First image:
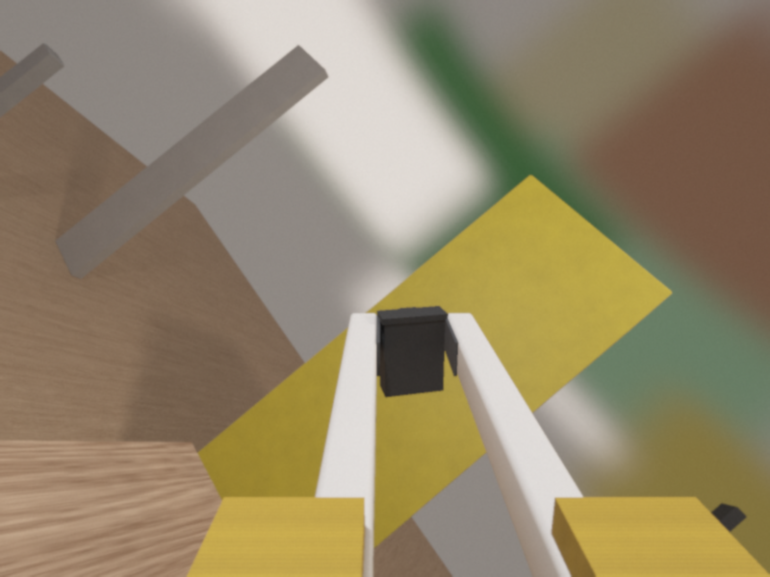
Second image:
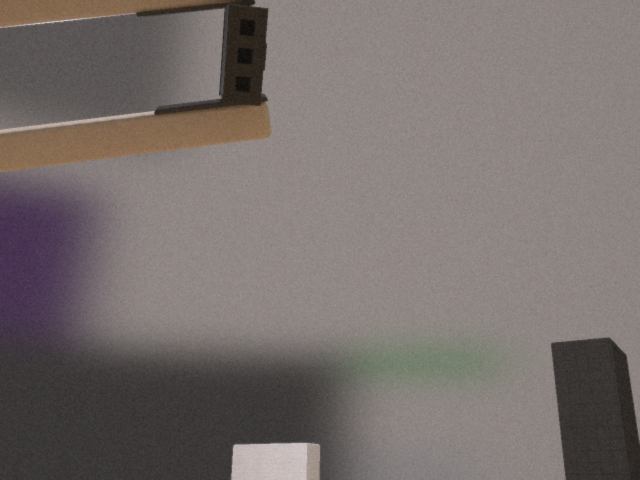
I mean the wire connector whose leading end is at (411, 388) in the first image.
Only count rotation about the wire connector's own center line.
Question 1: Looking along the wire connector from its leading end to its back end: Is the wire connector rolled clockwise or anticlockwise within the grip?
Clockwise
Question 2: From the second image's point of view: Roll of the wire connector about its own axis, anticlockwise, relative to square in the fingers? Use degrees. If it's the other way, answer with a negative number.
-12
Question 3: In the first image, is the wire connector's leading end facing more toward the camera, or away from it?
Away
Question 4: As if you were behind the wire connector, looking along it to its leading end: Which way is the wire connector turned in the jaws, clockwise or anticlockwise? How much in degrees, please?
Anticlockwise, 12 degrees
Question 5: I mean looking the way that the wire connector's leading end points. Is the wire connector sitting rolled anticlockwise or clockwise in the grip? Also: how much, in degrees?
Anticlockwise, 12 degrees
